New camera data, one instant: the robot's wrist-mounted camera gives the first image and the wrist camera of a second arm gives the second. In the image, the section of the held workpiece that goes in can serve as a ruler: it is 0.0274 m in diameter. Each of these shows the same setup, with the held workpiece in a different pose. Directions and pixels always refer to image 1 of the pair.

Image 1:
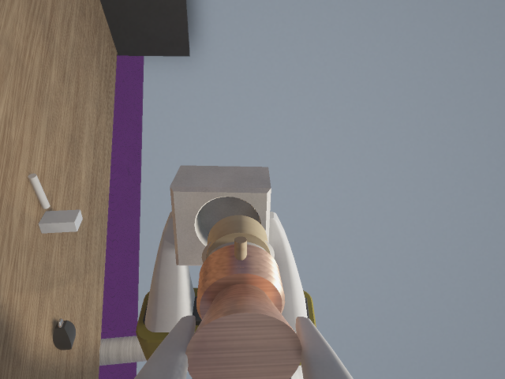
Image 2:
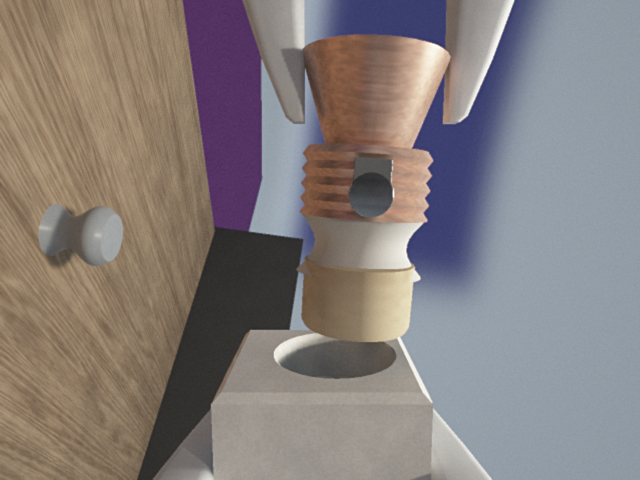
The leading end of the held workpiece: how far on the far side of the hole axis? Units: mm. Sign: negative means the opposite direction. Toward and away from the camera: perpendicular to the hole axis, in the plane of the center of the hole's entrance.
1.8
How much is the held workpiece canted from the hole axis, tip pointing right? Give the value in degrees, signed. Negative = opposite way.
-4
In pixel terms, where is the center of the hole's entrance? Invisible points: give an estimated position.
[228, 226]
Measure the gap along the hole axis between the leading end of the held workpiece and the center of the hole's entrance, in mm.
8.5 mm

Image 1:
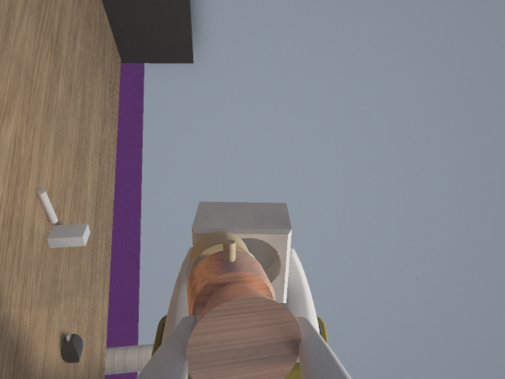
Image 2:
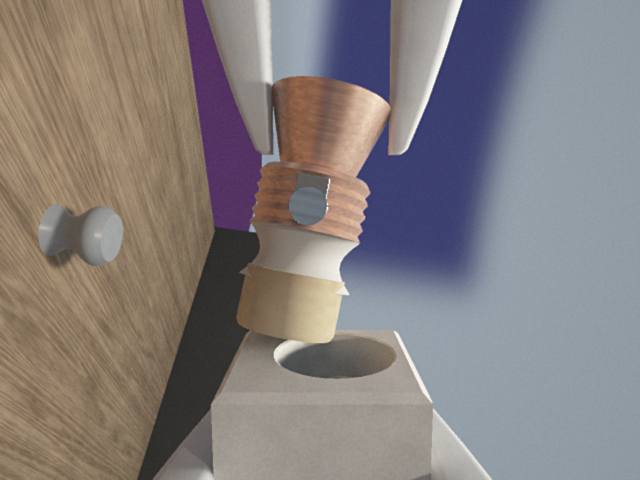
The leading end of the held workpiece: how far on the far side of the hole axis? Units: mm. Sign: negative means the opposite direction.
-6.1
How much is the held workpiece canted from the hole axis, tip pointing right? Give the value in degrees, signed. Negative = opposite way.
-11
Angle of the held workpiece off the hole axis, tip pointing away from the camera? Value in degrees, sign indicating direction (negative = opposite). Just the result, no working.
11
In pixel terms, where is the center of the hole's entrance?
[248, 265]
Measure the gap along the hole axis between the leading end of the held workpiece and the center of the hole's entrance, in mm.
3.6 mm

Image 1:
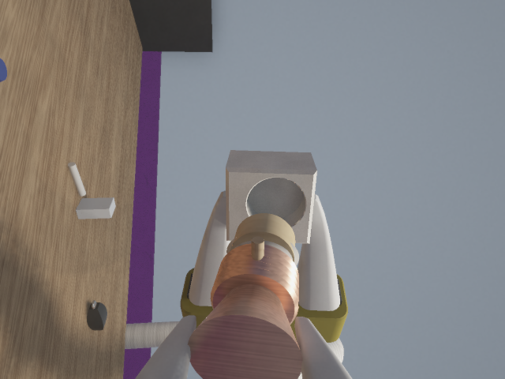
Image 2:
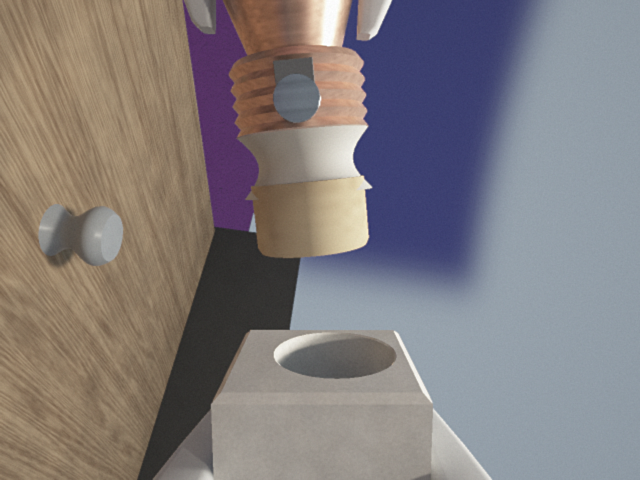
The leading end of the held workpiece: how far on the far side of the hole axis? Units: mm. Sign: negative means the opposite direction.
2.2
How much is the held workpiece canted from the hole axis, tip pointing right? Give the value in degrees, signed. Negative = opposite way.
5
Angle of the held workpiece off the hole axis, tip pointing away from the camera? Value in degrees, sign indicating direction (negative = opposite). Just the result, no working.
-1
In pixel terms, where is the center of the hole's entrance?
[276, 205]
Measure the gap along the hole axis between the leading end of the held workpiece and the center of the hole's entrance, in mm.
28.5 mm
